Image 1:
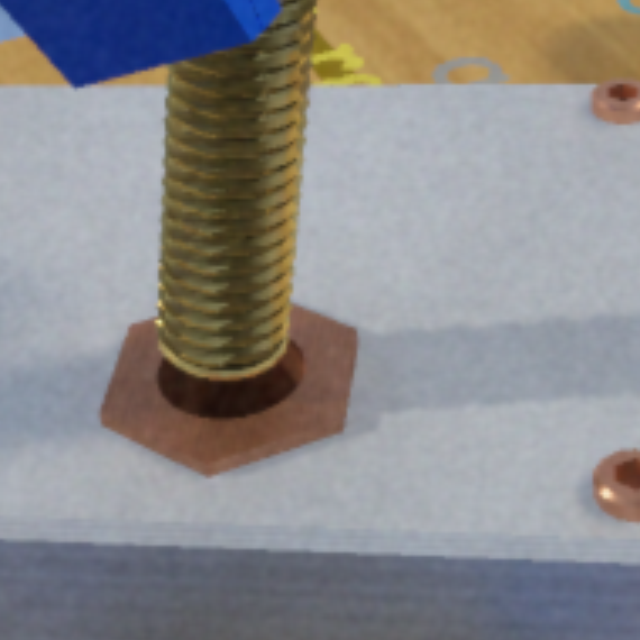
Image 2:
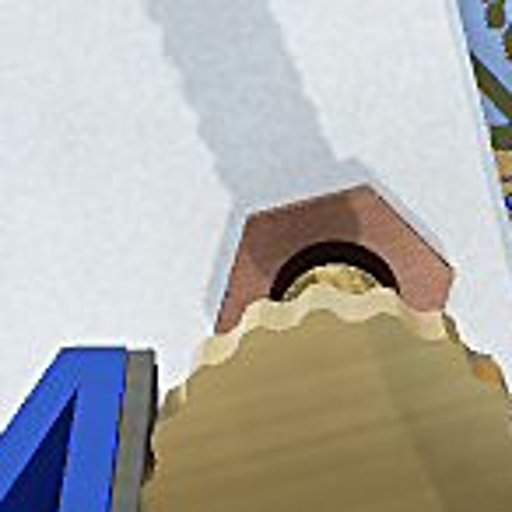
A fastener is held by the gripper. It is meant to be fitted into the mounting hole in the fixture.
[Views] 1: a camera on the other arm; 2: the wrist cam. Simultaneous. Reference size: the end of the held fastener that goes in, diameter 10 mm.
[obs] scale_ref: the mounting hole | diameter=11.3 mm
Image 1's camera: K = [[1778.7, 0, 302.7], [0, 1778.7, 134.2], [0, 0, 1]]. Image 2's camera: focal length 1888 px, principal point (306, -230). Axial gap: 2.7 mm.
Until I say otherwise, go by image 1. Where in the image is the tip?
(222, 341)
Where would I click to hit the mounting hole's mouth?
(231, 369)
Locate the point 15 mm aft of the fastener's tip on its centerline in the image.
(232, 172)
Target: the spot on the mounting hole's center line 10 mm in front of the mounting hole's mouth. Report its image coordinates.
(216, 262)
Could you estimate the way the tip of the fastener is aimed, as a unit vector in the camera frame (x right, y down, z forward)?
[-0.07, 0.85, 0.52]
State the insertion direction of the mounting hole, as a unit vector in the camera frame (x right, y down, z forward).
[0.08, 0.85, 0.52]
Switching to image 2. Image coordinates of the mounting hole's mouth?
(334, 305)
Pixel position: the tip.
(337, 322)
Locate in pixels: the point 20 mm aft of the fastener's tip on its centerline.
(338, 390)
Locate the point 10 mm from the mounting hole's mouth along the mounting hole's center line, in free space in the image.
(343, 353)
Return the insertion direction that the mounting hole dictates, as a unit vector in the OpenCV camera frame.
[-0.05, -0.09, 0.99]
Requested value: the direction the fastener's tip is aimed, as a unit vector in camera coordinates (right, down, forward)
[0.01, 0.05, 1.00]
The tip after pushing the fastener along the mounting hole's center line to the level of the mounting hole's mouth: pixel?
(334, 310)
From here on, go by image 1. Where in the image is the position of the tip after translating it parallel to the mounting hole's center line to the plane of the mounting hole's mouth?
(225, 369)
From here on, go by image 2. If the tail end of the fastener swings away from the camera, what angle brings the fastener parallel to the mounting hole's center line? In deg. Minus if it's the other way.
9
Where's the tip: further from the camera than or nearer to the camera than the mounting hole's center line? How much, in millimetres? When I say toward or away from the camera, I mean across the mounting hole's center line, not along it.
further, 0.4 mm
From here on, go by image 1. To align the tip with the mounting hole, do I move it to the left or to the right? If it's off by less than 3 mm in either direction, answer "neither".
neither
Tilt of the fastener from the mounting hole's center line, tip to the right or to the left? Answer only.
left
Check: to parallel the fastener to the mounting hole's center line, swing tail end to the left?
yes
